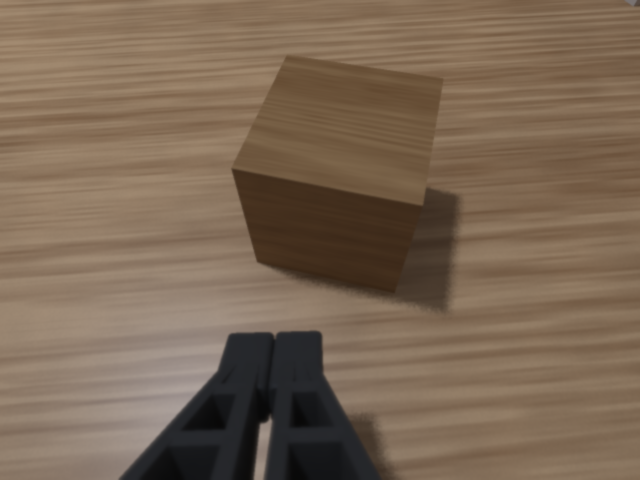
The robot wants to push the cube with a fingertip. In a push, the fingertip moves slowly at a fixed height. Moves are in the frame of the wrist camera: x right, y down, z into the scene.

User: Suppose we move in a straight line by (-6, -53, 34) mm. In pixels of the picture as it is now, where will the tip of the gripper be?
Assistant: (268, 145)

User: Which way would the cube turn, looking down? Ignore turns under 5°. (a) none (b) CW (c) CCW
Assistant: b

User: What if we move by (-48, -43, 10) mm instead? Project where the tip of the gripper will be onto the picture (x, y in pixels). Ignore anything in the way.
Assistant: (86, 166)

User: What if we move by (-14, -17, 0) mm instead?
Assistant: (214, 271)
